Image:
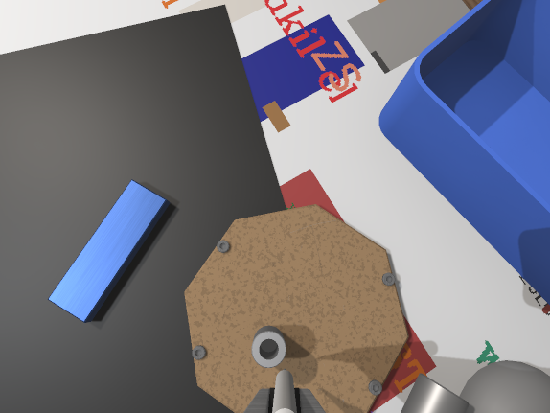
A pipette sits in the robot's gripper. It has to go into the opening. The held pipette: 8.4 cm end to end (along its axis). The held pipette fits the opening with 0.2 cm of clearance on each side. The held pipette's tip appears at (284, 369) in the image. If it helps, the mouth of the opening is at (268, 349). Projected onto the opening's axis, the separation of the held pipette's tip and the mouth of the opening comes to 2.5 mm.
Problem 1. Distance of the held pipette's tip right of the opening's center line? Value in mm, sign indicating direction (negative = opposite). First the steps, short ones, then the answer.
Tip at (284, 369), opening at (268, 349)
Gap along the axis ≈ 2.5 mm
Pushed straight in, it lands at (284, 368)
Its miss has a component of 15.6 px right
Scale that way ≈ 2.16 px/mm
Offset = 15.6 / 2.16 = 7.2 mm
Answer: 7.2
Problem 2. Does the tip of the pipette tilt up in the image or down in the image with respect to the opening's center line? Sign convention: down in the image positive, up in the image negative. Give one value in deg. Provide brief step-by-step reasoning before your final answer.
Tip at (284, 369)
50 mm back along its center line: (284, 394)
If it were straight, that would be at (290, 400)
The difference has a component of 6.3 px up in the image
At about 3.29 px/mm, that's 6.3 / 3.29 = 1.9 mm
Its back end leans asin(1.9 / 50) = 2° that way, so its tip points down in the image
Answer: 2
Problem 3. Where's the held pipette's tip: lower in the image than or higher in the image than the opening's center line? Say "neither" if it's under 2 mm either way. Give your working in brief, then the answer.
Tip at (284, 369), opening at (268, 349)
Gap along the axis ≈ 2.5 mm
Pushed straight in, it lands at (284, 368)
Its miss has a component of 19.2 px down in the image
Scale that way ≈ 2.33 px/mm
Offset = 19.2 / 2.33 = 8.2 mm
Answer: Lower
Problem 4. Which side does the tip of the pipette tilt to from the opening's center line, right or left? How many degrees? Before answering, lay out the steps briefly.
Tip at (284, 369)
50 mm back along its center line: (284, 394)
If it were straight, that would be at (290, 400)
The difference has a component of 6.2 px left
At about 2.99 px/mm, that's 6.2 / 2.99 = 2.1 mm
Its back end leans asin(2.1 / 50) = 2° that way, so its tip points right
Answer: 2° right
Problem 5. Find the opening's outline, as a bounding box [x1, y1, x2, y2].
[259, 338, 278, 359]
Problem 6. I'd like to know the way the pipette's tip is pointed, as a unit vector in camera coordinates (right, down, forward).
[0.00, 0.28, 0.96]
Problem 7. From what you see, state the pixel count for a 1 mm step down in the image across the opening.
2.3
